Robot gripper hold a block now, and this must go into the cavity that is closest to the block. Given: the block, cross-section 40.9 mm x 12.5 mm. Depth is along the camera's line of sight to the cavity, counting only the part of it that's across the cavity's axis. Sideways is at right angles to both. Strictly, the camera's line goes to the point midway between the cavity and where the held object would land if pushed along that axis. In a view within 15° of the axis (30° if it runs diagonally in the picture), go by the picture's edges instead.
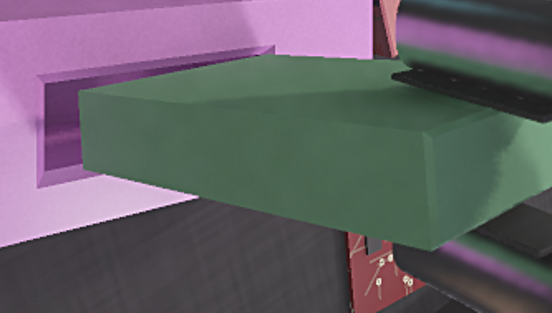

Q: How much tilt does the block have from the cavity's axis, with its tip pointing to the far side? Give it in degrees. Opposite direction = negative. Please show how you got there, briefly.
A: Tip at [182, 105]
50 mm back along its center line: [404, 132]
If it were straight, that would be at [368, 178]
The difference has a component of 22.5 px to the far side
At about 5.28 px/mm, that's 22.5 / 5.28 = 4.3 mm
Its rear end leans asin(4.3 / 50) = 5° that way, so its tip points to the near side
Answer: -5
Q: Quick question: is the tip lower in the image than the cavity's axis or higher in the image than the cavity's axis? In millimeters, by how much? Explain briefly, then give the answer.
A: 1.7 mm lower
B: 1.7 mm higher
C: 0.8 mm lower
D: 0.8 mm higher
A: Tip at [182, 105], cavity at [167, 109]
Gap along the axis ≈ 4.5 mm
Pushed straight in, it lands at [170, 100]
Its miss has a component of 9.5 px toward the top of the picture
Scale that way ≈ 5.72 px/mm
Offset = 9.5 / 5.72 = 1.7 mm
Answer: B
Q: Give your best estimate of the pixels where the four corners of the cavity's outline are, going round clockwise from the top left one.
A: [48, 85], [266, 55], [266, 129], [48, 174]
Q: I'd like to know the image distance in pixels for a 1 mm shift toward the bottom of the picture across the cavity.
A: 5.7
